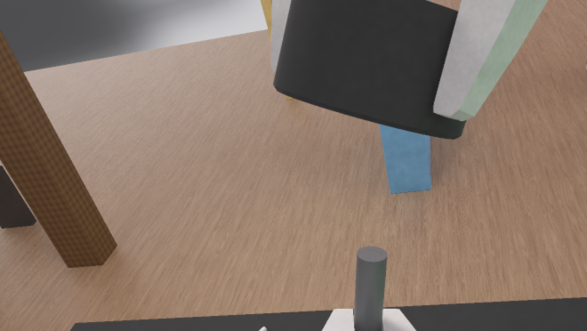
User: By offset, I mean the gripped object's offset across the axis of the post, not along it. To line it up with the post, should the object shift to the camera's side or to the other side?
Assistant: the other side
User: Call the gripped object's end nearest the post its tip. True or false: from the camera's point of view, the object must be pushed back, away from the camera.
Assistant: True
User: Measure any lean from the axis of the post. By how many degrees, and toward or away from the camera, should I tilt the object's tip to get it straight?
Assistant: 13 degrees, away from the camera.
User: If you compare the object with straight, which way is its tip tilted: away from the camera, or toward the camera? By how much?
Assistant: Toward the camera, 13 degrees
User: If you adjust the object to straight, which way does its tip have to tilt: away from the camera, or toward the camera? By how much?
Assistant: Away from the camera, 13 degrees
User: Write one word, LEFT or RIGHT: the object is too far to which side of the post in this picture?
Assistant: LEFT
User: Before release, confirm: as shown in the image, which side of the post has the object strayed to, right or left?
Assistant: Left
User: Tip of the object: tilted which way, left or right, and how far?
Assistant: 13° to the left
